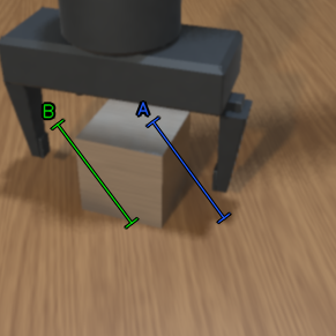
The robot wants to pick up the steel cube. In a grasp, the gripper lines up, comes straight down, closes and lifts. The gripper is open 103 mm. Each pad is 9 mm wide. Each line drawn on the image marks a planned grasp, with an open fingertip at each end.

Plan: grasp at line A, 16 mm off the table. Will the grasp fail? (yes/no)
yes
